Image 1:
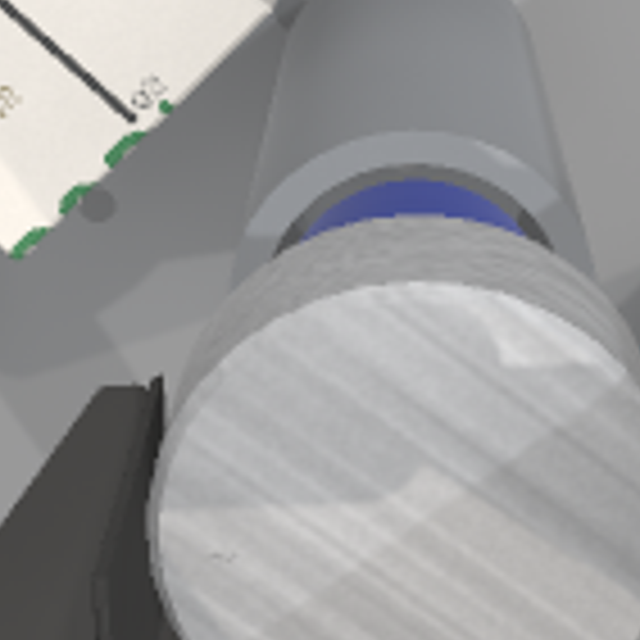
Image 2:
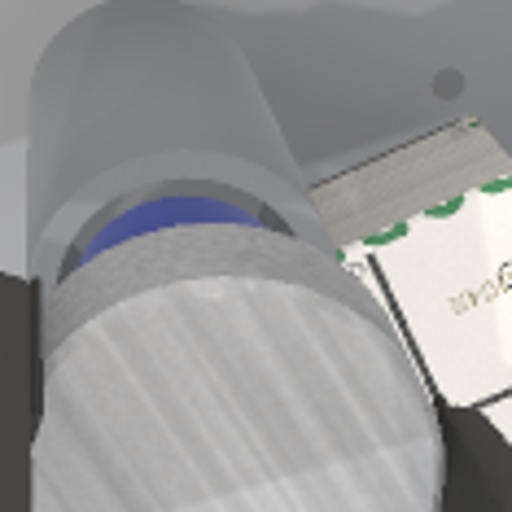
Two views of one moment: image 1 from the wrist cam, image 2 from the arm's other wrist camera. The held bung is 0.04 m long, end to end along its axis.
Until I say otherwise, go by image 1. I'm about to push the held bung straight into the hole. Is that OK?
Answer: Yes. It's lined up and straight, so push it straight in.
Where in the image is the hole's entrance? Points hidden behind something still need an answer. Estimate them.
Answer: (414, 305)
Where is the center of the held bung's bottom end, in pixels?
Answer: (414, 303)
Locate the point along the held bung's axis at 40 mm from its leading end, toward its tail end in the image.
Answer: (417, 533)
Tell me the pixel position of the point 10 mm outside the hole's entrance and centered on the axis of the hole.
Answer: (415, 352)
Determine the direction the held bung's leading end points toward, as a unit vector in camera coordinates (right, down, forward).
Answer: [-0.05, -0.24, 0.97]
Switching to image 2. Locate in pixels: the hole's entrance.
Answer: (183, 299)
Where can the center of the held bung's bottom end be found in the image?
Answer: (183, 302)
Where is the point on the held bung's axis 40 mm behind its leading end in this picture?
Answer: (223, 483)
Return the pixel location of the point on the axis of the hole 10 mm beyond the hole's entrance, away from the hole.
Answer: (192, 337)
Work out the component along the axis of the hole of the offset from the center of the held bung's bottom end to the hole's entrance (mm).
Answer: 0 mm
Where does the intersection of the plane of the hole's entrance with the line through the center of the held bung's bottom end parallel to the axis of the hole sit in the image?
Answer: (182, 301)
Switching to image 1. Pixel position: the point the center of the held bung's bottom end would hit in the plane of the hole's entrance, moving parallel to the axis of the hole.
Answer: (414, 303)
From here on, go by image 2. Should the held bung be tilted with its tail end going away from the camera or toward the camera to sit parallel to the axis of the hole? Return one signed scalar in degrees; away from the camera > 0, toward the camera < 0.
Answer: 0
